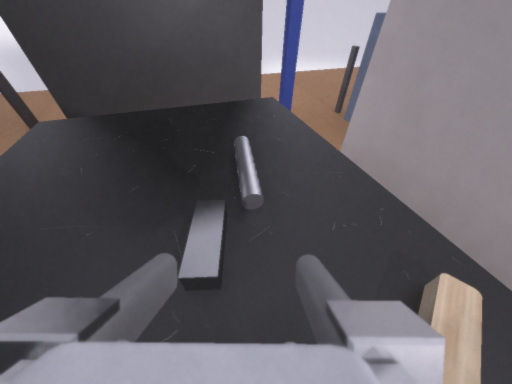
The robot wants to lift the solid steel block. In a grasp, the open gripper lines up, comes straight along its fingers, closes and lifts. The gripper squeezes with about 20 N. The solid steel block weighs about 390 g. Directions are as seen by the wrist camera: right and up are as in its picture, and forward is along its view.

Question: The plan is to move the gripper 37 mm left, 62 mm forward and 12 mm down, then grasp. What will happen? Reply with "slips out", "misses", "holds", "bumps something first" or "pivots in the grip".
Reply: holds
